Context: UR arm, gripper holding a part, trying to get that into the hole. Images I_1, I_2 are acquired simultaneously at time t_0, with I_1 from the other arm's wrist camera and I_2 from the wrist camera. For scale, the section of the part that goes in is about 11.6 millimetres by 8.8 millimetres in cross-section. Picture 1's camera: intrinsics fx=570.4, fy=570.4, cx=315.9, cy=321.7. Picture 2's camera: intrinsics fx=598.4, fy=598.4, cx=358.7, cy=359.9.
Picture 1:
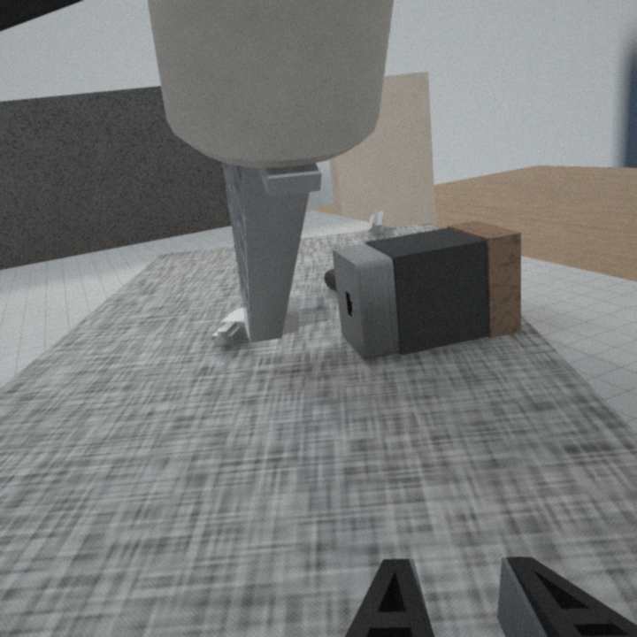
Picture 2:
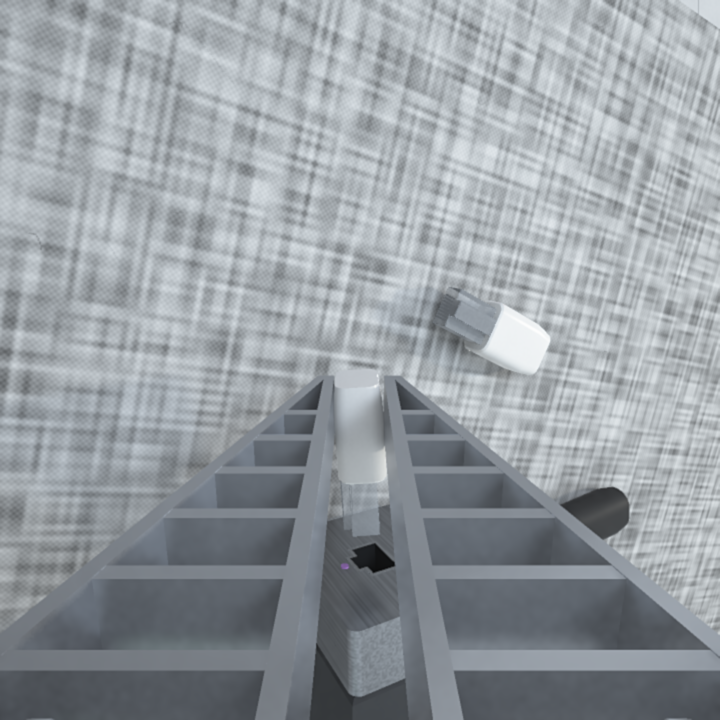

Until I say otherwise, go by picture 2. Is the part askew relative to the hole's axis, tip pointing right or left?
Right
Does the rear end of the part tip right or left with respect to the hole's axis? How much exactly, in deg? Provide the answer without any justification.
2° left
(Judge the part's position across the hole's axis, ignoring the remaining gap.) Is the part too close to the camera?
Yes.
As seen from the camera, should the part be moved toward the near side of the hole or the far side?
far
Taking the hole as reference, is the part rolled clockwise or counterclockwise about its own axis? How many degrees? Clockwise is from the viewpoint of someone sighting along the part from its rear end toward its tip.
27° clockwise
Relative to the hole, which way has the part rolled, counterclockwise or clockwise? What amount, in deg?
27° clockwise
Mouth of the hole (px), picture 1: [348, 304]
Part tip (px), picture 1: [326, 307]
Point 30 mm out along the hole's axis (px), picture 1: [287, 316]
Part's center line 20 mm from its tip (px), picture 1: [285, 315]
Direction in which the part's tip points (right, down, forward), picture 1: [0.95, -0.20, 0.23]
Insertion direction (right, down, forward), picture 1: [0.96, -0.19, 0.19]
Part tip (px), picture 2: [365, 523]
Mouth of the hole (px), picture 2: [374, 557]
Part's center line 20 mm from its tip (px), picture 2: [361, 450]
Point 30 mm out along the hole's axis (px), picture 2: [372, 450]
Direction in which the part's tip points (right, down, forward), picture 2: [0.06, 0.96, 0.27]
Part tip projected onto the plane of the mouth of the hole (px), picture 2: [366, 564]
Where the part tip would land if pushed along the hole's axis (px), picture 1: [350, 302]
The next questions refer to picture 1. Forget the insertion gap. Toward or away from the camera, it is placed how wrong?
Too much toward the camera
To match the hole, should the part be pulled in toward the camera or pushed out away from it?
Pushed out
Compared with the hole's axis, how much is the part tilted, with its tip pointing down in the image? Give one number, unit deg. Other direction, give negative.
-1
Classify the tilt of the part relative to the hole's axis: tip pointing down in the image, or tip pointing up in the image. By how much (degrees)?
1° up
